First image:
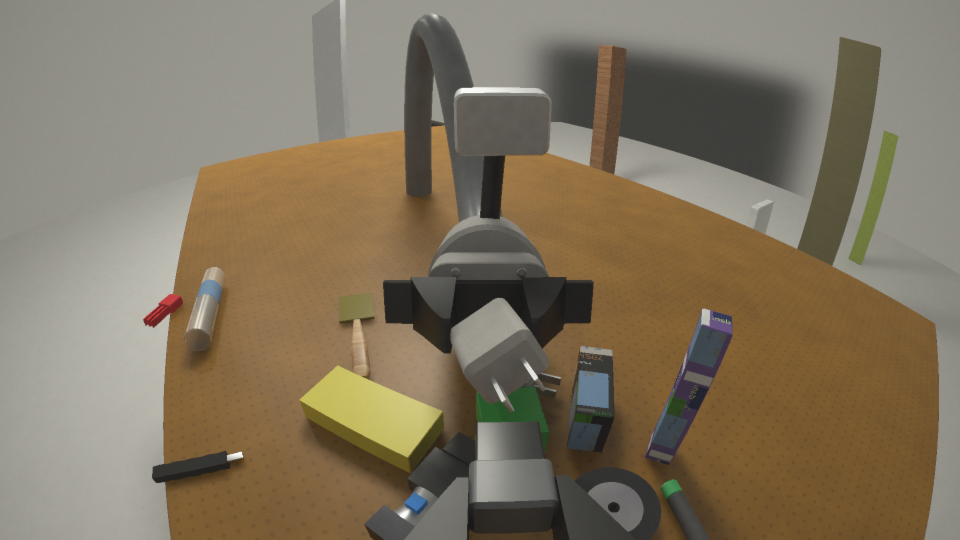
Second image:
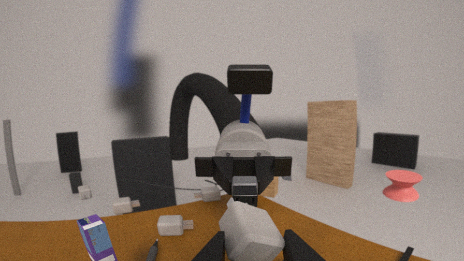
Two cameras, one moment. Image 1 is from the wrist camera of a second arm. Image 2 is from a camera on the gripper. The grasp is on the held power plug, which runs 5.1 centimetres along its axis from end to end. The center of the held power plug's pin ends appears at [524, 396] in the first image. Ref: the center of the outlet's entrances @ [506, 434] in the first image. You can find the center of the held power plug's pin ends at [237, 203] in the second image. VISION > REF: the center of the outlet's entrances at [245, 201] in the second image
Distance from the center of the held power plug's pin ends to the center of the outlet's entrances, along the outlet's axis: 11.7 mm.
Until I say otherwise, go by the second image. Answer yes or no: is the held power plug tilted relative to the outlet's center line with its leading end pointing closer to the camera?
Yes
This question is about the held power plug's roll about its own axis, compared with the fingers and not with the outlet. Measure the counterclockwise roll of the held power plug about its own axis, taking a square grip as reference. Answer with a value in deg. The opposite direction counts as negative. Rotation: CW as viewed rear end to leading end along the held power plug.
-32
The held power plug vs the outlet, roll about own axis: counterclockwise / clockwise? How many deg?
Clockwise, 31°
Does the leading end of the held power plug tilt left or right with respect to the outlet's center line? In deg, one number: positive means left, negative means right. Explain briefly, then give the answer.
Leading end at [237, 203]
50 mm back along its center line: [259, 254]
If it were straight, that would be at [235, 254]
The difference has a component of 23.8 px right
At about 1.93 px/mm, that's 23.8 / 1.93 = 12.3 mm
Its rear end leans asin(12.3 / 50) = 14° that way, so its leading end points left
Answer: +14
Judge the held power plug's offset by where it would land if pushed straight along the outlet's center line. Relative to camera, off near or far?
Near
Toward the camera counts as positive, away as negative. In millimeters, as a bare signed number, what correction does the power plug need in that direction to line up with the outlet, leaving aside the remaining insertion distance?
-6.3
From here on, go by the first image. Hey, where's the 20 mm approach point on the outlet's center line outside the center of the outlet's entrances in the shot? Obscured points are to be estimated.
[503, 395]
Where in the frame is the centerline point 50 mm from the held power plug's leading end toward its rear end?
[485, 329]
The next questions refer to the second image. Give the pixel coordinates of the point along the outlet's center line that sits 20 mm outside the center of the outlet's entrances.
[245, 216]
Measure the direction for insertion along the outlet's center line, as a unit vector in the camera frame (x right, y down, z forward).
[0.03, -0.22, 0.98]
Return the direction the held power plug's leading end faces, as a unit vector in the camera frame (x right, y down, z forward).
[-0.21, -0.25, 0.95]
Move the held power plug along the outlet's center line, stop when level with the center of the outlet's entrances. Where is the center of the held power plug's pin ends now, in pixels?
[237, 195]
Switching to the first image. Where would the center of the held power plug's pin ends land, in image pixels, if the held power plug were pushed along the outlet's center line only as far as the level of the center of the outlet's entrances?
[528, 419]
